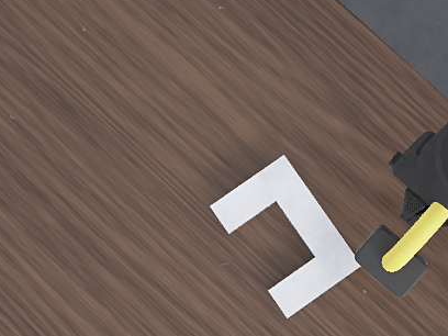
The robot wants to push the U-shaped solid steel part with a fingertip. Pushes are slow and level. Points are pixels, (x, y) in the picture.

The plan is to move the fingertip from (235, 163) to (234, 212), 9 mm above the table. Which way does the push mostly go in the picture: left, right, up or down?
down

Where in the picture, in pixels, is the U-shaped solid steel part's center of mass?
(291, 231)

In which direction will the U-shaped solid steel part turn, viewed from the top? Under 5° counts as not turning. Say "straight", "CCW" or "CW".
CCW
